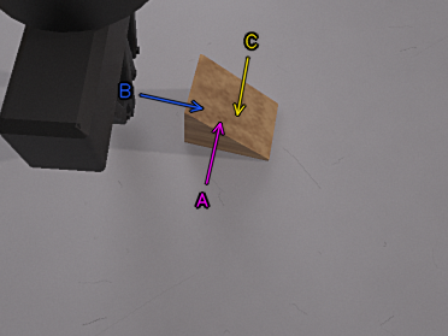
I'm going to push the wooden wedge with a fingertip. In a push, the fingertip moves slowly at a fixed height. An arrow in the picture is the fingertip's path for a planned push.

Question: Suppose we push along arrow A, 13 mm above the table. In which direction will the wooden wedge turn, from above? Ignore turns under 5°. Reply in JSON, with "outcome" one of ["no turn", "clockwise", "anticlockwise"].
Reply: {"outcome": "no turn"}

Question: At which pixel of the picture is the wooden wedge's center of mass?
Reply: (221, 111)

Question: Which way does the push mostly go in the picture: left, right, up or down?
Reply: up

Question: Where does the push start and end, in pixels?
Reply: From (206, 183) to (220, 123)
